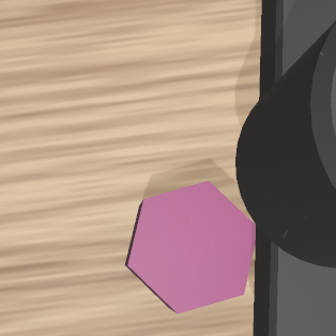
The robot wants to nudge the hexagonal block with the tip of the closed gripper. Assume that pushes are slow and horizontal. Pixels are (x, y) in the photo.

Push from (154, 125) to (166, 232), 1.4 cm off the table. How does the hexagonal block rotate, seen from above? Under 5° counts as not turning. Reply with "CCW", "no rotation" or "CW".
CCW
